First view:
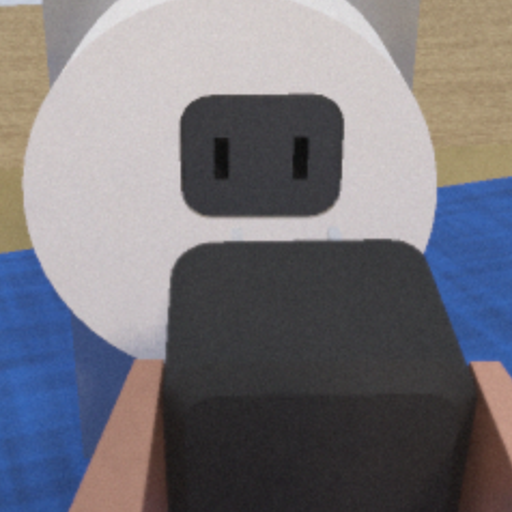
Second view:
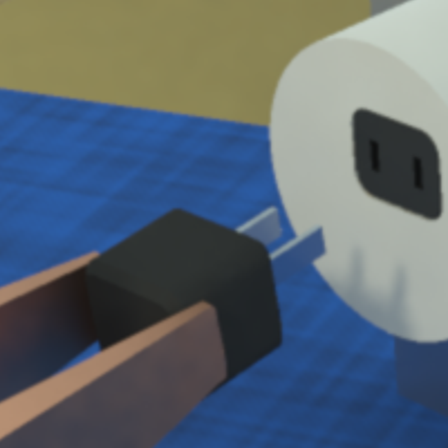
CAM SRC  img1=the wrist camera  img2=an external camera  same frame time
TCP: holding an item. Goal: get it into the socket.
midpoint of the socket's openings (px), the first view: (260, 158)
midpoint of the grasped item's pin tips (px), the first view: (284, 246)
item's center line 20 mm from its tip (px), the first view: (295, 332)
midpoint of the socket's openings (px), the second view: (396, 164)
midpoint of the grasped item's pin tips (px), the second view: (300, 229)
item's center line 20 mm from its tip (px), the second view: (228, 275)
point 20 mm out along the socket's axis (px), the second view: (326, 199)
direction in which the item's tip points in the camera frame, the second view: [0.66, -0.41, 0.63]
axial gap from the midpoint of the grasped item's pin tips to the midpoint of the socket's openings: 30 mm
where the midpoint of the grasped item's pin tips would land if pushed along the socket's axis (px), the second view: (405, 176)
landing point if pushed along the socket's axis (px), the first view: (276, 169)
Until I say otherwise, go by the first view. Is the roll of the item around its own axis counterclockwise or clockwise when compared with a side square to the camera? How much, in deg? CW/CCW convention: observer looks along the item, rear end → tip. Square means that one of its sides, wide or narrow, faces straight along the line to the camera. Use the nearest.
8° clockwise
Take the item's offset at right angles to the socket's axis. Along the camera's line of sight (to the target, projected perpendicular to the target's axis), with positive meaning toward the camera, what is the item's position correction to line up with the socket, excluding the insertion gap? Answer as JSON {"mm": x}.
{"mm": 2}
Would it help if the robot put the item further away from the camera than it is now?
No
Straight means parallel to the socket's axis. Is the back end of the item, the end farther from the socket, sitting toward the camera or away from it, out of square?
Away from it
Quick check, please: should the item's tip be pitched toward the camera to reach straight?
No
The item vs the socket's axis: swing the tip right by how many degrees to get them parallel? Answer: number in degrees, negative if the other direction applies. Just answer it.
1
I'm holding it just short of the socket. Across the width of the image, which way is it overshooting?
To the right.
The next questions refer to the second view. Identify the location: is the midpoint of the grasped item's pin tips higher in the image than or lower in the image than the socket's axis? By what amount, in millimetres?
3 mm lower
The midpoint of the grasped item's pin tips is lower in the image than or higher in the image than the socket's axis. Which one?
lower
